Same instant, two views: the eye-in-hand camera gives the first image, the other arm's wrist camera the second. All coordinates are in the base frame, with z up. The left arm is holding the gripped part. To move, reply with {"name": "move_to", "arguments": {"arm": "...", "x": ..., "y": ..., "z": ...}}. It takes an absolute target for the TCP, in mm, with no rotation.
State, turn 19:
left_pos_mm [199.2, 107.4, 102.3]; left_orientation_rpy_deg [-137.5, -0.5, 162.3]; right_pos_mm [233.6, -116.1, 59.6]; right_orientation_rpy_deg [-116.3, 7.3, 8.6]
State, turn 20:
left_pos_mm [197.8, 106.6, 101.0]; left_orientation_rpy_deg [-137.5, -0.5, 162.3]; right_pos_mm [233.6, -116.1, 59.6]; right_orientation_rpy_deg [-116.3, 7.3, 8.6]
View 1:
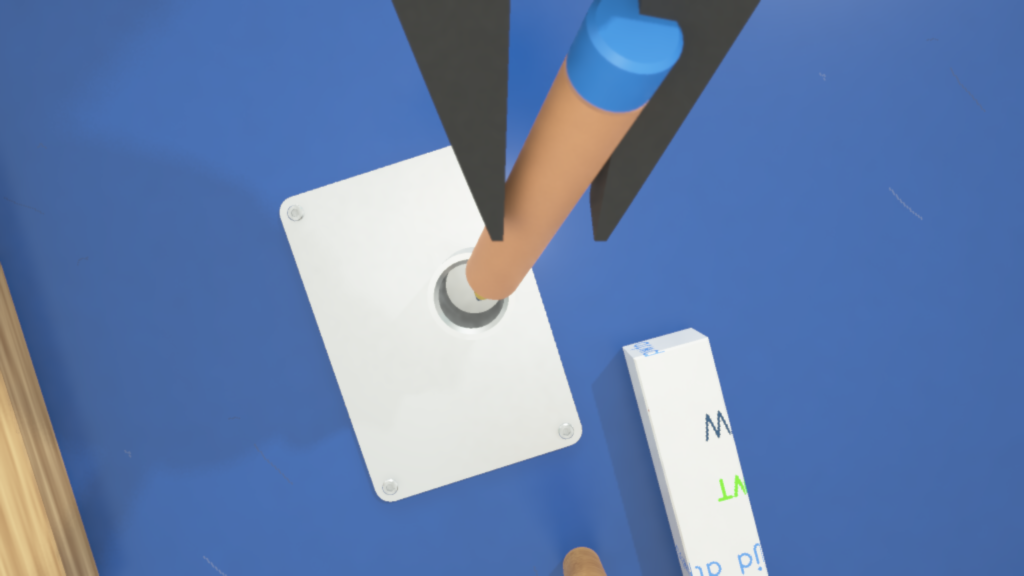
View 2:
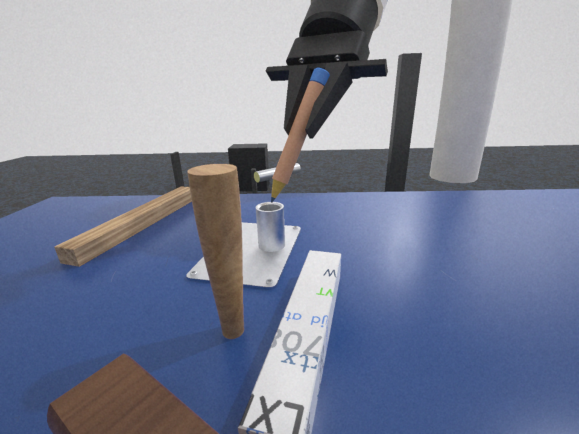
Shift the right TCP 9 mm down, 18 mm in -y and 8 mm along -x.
{"name": "move_to", "arguments": {"arm": "right", "x": 225.6, "y": -134.1, "z": 50.6}}
